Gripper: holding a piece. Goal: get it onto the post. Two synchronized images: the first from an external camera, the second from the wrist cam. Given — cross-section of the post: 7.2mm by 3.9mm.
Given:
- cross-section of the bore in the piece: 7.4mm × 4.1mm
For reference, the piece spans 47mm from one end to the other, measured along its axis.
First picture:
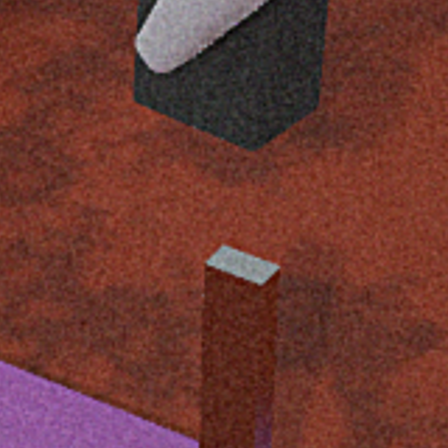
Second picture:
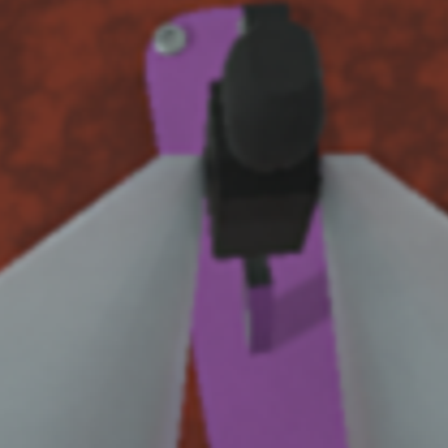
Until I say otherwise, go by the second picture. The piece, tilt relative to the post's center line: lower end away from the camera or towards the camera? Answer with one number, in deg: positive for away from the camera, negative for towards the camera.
-1

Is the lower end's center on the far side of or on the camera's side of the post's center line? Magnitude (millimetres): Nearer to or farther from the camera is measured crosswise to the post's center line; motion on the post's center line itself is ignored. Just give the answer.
2.7 mm to the far side
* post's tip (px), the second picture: (256, 263)
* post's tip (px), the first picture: (242, 264)
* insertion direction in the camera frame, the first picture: [-0.08, 0.82, 0.56]

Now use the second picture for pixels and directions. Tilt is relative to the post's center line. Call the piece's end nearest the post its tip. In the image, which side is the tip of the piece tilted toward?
Left

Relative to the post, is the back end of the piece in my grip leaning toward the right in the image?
Yes
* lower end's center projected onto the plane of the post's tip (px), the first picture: (220, 256)
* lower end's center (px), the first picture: (226, 104)
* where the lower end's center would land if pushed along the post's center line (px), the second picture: (253, 246)
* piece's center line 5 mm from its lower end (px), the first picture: (229, 63)

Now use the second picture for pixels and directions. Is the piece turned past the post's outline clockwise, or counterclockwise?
clockwise

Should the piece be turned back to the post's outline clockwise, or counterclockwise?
counterclockwise
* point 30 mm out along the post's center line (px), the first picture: (251, 33)
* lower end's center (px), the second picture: (252, 203)
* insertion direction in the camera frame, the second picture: [0.00, 0.34, 0.94]

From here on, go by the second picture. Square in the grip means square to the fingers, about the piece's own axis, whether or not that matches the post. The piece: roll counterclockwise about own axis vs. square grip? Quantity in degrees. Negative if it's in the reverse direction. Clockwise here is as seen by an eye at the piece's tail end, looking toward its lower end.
6
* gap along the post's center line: 20.1 mm
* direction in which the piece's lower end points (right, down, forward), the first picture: [-0.11, 0.86, 0.50]
